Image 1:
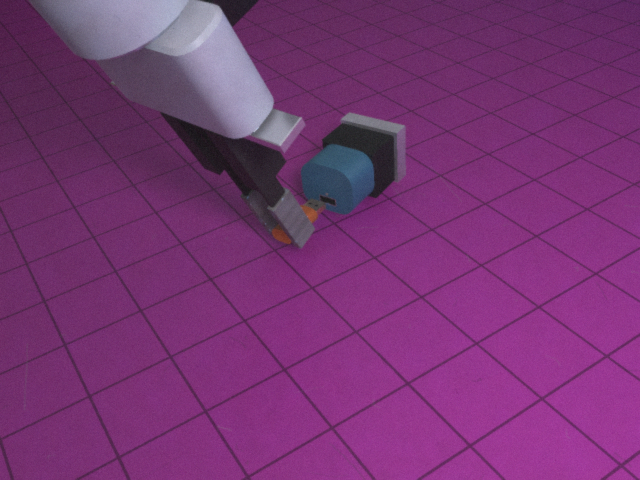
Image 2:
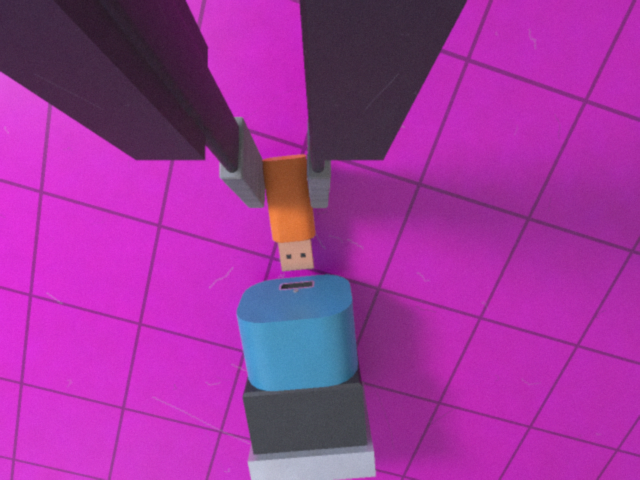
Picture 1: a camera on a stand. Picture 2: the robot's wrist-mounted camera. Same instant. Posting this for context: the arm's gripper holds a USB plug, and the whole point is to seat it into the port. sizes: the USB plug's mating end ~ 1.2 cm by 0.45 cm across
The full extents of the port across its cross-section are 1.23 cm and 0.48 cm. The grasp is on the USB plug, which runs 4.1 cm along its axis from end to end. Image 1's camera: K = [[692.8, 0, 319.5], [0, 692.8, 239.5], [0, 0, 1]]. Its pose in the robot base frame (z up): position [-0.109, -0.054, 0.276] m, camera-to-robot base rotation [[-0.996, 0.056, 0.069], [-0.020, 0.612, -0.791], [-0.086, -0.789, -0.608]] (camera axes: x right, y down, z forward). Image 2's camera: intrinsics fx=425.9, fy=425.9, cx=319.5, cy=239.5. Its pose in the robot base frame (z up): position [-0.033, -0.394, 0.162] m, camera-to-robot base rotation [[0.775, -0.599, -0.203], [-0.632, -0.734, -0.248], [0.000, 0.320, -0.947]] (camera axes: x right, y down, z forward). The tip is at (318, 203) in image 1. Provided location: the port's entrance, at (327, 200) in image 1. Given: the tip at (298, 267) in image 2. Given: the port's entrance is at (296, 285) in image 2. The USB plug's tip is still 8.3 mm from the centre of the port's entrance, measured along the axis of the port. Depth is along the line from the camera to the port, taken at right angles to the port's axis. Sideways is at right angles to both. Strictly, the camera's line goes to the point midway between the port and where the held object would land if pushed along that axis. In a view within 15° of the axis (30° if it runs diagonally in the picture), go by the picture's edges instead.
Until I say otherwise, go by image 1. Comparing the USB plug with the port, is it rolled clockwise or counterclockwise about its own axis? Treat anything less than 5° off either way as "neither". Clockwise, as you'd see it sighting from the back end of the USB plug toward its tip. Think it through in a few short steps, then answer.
Across its tip, its midline runs from (311, 200) to (325, 205)
Matched to the port, that would run from (311, 200) to (325, 205)
So it's rolled about 0°
Answer: neither
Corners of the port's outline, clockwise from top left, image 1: (320, 195), (335, 199), (335, 205), (320, 201)
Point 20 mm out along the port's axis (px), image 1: (311, 215)
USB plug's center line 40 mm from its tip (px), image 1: (283, 235)
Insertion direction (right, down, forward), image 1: [0.56, -0.54, 0.62]
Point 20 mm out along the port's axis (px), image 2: (290, 236)
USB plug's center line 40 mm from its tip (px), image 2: (284, 161)
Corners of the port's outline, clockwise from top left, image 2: (281, 284), (312, 281), (312, 286), (280, 289)
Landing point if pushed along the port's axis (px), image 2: (300, 287)
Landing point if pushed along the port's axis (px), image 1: (325, 196)
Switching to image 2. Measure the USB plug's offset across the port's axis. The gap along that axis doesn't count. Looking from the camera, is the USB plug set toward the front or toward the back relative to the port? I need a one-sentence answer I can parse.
It is set toward the front.
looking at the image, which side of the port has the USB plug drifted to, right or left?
right
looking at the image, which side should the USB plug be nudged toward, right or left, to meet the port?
left
